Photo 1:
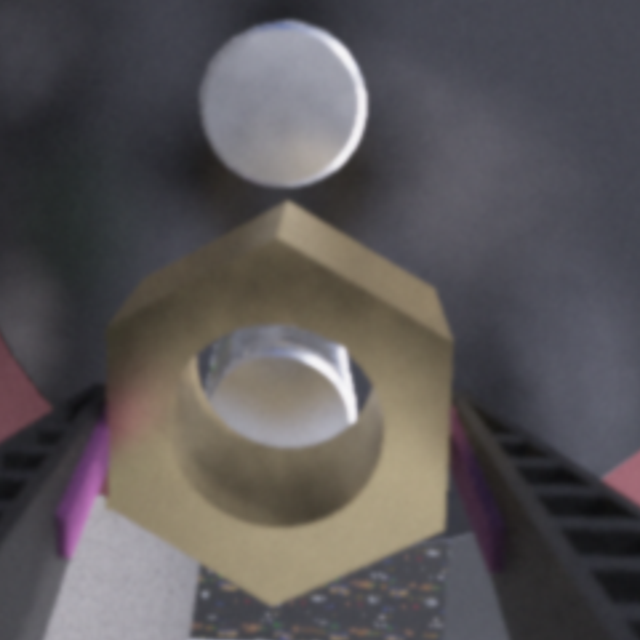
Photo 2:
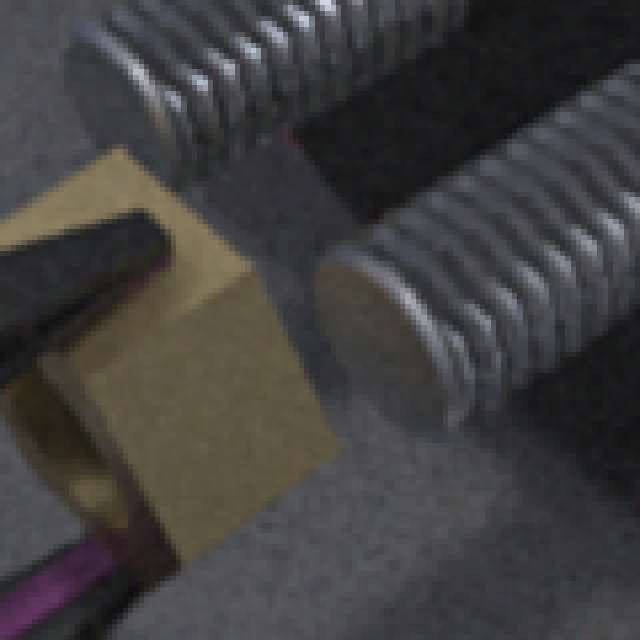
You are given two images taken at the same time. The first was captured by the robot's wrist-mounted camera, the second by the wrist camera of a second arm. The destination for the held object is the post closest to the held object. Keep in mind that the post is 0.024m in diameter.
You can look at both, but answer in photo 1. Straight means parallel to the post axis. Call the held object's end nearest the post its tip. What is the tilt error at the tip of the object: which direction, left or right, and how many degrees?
Right, 3°
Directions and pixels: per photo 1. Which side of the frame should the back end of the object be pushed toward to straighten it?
Right
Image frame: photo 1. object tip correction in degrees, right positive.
-3
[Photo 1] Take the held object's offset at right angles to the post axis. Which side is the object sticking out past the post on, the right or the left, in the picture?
right
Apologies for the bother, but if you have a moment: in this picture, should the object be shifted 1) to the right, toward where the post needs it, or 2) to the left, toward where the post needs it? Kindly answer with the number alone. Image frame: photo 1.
2
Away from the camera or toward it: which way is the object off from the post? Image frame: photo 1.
toward
